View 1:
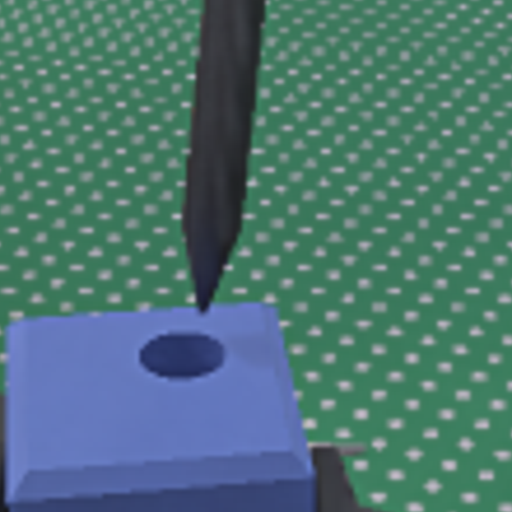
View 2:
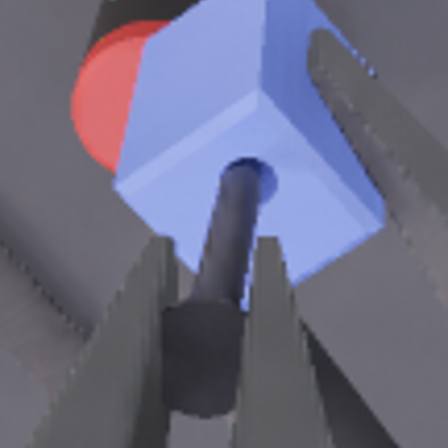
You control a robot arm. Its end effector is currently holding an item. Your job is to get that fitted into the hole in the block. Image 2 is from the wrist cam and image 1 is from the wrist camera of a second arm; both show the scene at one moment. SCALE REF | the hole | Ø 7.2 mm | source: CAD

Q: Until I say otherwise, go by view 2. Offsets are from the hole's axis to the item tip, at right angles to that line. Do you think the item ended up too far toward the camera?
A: Yes
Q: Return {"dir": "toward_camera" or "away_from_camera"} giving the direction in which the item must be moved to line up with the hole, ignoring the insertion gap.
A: {"dir": "away_from_camera"}
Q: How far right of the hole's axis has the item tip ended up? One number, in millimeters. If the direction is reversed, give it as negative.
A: -1
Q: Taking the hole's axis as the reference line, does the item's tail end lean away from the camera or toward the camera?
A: toward
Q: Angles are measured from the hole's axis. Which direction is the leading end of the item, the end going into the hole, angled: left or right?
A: right
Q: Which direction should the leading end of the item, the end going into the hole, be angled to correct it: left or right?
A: left
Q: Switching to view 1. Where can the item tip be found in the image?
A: (202, 312)
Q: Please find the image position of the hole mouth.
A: (182, 355)
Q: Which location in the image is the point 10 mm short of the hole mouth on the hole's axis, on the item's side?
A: (179, 248)
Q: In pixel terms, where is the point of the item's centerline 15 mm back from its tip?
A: (220, 137)
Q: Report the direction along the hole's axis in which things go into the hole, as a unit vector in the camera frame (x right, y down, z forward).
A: [0.00, 0.90, 0.44]
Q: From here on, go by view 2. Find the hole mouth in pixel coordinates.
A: (248, 182)
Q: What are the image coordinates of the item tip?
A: (245, 167)
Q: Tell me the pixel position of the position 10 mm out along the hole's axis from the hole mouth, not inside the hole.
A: (244, 227)
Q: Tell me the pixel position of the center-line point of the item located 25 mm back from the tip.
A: (230, 237)
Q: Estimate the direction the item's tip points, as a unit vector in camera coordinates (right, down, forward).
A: [0.01, -0.16, 0.99]
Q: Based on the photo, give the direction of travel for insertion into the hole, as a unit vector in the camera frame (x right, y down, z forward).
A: [0.00, -0.39, 0.92]
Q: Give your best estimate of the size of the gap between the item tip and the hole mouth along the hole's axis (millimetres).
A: 2
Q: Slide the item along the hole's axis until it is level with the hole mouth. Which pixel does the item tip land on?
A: (246, 158)
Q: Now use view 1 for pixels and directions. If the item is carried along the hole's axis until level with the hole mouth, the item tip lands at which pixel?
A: (203, 334)
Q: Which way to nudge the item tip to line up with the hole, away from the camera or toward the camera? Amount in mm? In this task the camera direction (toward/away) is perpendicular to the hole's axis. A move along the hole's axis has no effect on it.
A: 3 mm toward
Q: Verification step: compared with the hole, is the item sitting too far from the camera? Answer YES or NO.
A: YES
